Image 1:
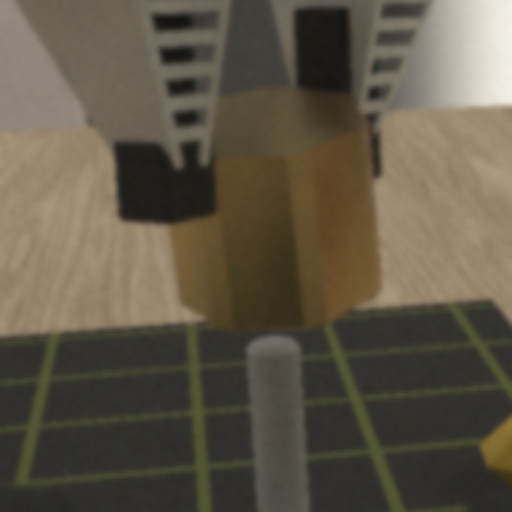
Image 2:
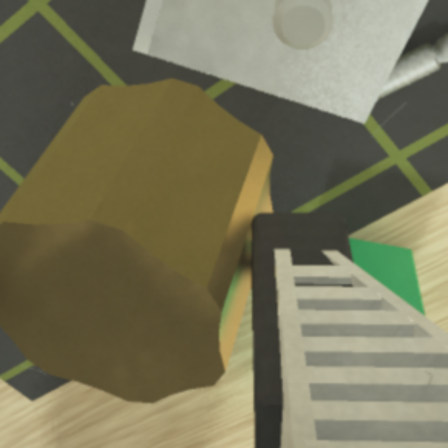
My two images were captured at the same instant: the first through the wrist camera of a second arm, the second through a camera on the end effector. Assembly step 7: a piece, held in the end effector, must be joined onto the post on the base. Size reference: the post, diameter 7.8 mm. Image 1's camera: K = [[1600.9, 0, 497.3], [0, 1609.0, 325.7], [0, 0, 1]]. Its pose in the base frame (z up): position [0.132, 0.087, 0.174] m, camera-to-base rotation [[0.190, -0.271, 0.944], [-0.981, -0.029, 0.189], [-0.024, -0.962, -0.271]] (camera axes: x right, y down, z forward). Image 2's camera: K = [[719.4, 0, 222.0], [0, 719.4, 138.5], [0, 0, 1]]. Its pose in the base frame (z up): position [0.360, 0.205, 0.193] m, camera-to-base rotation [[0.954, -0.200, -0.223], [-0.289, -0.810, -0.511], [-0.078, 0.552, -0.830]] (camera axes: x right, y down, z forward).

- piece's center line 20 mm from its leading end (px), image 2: (111, 289)
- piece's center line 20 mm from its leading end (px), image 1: (266, 149)
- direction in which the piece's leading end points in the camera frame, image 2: [0.25, -0.59, 0.77]
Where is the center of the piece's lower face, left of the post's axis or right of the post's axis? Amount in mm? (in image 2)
left, 14.5 mm
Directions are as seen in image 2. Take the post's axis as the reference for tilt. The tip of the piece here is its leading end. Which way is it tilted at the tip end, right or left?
right
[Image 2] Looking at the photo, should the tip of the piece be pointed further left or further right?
It should be pointed further left.
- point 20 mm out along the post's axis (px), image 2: (305, 105)
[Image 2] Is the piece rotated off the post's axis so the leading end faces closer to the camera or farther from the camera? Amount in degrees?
closer, 5 degrees
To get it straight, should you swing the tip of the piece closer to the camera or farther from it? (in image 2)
farther
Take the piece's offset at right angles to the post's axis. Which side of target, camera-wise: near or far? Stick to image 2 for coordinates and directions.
Far.
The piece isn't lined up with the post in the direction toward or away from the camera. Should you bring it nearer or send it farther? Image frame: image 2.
Nearer
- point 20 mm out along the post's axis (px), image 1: (264, 210)
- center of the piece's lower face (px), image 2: (170, 169)
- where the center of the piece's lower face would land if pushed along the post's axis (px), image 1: (288, 382)
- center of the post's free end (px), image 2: (303, 25)
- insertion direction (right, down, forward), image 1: [0.02, 0.96, 0.27]
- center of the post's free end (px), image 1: (272, 341)
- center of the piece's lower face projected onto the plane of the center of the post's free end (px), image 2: (183, 113)
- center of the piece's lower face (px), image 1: (282, 288)
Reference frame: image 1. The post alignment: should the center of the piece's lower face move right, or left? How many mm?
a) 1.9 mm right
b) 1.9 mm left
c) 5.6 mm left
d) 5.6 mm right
b
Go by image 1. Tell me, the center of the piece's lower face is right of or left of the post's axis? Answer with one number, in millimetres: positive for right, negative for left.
+1.9
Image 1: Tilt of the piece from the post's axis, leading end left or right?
right
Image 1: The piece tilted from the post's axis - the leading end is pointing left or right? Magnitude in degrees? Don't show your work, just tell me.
right, 3 degrees
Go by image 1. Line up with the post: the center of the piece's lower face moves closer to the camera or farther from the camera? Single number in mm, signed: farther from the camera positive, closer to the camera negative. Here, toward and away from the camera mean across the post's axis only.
+21.1
